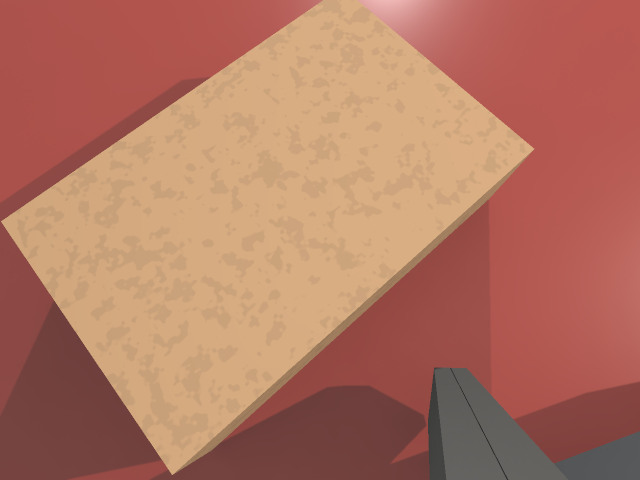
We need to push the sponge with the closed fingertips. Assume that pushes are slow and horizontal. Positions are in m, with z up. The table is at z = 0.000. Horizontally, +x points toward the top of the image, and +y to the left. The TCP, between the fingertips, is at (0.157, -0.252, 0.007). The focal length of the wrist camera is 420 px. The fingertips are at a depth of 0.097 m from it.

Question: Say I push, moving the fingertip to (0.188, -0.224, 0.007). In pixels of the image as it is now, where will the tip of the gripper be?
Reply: (325, 263)

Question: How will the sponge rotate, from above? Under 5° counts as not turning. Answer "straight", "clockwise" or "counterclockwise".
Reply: straight
